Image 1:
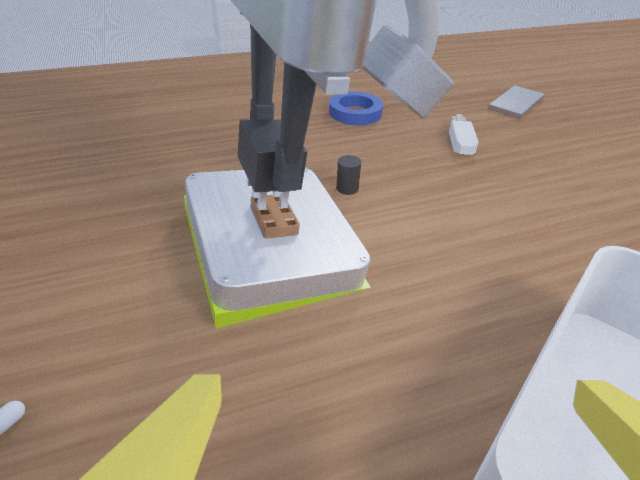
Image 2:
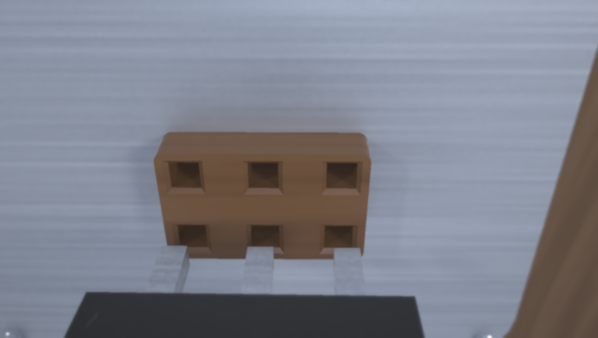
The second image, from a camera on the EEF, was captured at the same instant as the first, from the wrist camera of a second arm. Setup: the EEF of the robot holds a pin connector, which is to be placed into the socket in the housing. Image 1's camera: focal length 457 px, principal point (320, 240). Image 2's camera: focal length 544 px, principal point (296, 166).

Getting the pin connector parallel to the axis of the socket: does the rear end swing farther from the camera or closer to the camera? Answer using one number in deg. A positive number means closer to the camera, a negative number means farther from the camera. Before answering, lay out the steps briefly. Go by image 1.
If it were straight, the pin connector would be seen about 57° from end-on
It's seen about 58° from end-on
Its rear end leans 58 - 57 = 1° farther from the camera, so its leading end points closer to the camera
So: +1

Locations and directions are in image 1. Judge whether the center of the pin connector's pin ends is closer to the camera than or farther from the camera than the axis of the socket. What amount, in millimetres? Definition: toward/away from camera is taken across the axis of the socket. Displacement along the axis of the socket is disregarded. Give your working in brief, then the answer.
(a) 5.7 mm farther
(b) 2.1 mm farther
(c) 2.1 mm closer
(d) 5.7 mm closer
Image 1: leading end at (266, 194), socket at (274, 210)
Image 2: leading end at (262, 288), socket at (264, 209)
Let g be the gap along the axis, d the offset away from image 1's camera, and s the offset to the right in image 1
s ≈ -5.6 mm
In image 1 it looks 8.0 mm out along the axis: 0.82 g + 0.57 d + 0.01 s = 8.0
In image 2 it looks 0.8 mm across the axis (right is positive): -0.98 d + 0.22 s = 0.8
Solving: g = 11.3 mm, d = -2.1 mm
So: c

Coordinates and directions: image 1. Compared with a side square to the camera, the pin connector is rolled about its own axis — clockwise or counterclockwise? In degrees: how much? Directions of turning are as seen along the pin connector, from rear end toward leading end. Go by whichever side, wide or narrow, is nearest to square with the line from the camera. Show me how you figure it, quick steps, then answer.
Across its leading end, its midline runs from (252, 195) to (279, 194)
Square to the camera, that would run from (251, 193) to (280, 196)
So it's rolled about 19° counterclockwise
So: counterclockwise, 19°

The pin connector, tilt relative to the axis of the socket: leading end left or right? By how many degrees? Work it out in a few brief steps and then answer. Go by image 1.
Leading end at (266, 194)
30 mm back along its center line: (271, 145)
If it were straight, that would be at (270, 145)
The difference has a component of 0.9 px right
At about 1.97 px/mm, that's 0.9 / 1.97 = 0.5 mm
Its rear end leans asin(0.5 / 30) = 1° that way, so its leading end points left
So: left, 1°

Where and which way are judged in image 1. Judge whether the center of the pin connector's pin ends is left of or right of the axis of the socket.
left

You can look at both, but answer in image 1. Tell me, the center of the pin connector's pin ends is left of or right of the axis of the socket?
left

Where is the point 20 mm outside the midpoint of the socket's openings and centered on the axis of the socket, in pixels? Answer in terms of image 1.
(277, 180)

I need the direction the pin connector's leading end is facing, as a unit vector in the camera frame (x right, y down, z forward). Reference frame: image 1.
[-0.16, 0.79, 0.59]

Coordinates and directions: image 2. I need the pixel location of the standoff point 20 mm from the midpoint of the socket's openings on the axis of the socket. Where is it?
(255, 304)

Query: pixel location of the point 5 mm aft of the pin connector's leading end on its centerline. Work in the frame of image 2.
(259, 314)

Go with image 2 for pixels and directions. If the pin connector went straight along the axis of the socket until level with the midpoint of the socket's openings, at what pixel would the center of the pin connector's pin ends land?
(266, 239)

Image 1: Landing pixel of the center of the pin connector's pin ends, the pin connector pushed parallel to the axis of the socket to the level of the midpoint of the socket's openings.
(264, 211)

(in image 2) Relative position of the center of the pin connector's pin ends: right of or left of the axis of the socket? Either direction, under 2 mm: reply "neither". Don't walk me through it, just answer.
neither

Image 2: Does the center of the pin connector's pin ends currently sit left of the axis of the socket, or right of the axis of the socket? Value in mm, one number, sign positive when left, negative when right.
-0.8
